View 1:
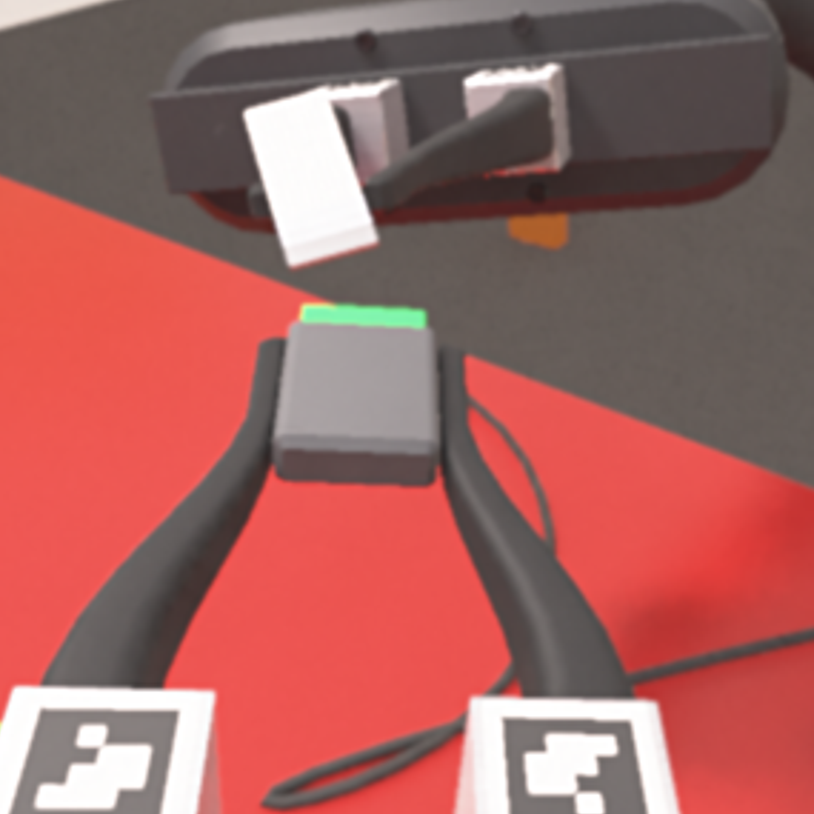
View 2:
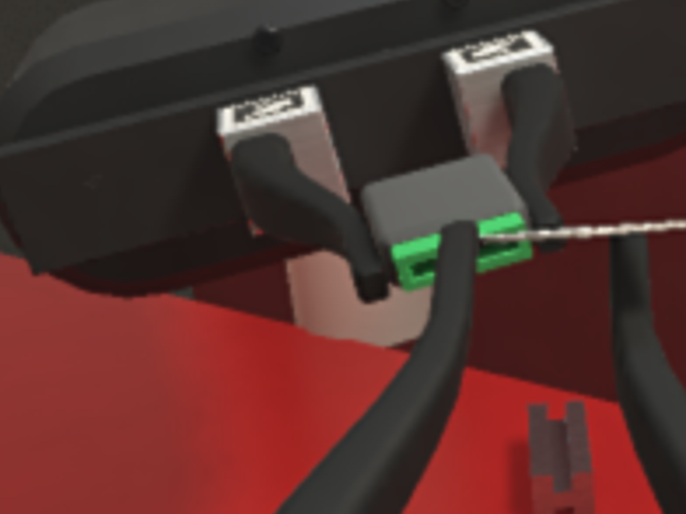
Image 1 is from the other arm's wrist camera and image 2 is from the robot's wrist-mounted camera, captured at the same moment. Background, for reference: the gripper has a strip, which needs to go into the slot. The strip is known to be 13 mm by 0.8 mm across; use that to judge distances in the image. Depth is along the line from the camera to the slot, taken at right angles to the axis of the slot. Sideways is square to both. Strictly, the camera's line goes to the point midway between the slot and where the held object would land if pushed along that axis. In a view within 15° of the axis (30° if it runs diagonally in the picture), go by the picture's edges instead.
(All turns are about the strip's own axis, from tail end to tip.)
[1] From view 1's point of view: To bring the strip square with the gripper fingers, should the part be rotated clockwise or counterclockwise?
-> Counterclockwise
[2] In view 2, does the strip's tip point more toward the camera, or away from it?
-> Away
